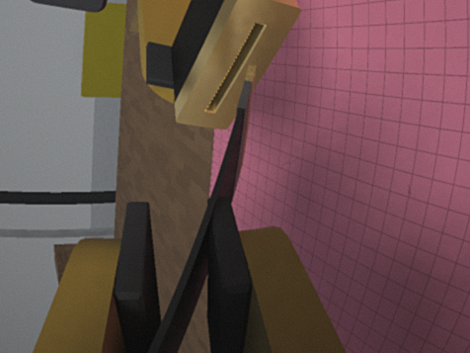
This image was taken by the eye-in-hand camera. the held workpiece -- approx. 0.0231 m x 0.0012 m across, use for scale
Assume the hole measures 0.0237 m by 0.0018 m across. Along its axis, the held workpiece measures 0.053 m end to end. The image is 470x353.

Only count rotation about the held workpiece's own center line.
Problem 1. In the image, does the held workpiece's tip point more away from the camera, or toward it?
Away
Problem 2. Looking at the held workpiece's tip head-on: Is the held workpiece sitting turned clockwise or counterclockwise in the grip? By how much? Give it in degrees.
Counterclockwise, 2 deg
